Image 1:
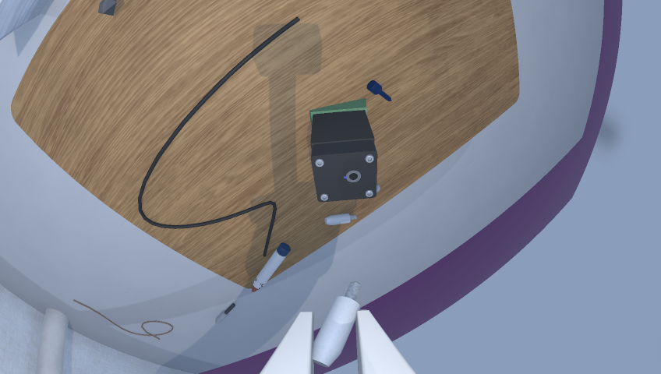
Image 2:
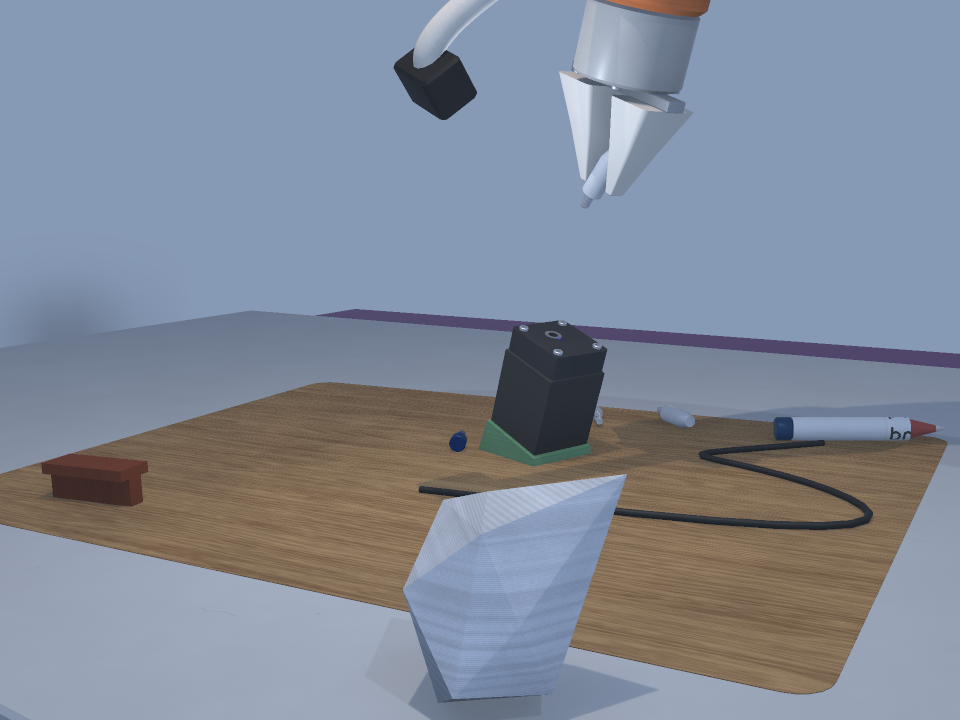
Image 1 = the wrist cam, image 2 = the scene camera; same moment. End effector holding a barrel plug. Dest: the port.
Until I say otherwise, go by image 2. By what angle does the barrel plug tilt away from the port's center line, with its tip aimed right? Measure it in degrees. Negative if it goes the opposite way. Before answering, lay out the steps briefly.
Tip at (583, 206)
20 mm back along its center line: (599, 180)
If it were straight, that would be at (591, 172)
The difference has a component of 9.5 px right
At about 1.78 px/mm, that's 9.5 / 1.78 = 5.3 mm
Its rear end leans asin(5.3 / 20) = 15° that way, so its tip points left
Answer: -15
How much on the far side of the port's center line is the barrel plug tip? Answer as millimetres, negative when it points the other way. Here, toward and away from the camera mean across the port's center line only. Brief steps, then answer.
Image 2: tip at (583, 206), port at (553, 334)
Image 1: tip at (356, 283), port at (353, 176)
Let g be the gap along the axis, d the offset away from image 2's camera, and s the offset to the right in image 2
s ≈ 0.7 mm
In image 2 it looks 75.7 mm out along the axis: 0.92 g + 0.39 d = 75.7
In image 1 it looks -5.4 mm across the axis (right is positive): 0.66 d - 0.76 s = -5.4
Solving: g = 85.4 mm, d = -7.4 mm
Answer: -7.4
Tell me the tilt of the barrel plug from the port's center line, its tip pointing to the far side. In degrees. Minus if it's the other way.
19
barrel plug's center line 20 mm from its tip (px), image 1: (340, 320)
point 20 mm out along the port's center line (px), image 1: (356, 195)
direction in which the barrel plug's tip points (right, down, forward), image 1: [0.40, -0.60, 0.70]
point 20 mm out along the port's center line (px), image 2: (559, 305)
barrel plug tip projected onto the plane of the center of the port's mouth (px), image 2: (553, 339)
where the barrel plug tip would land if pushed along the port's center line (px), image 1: (344, 171)
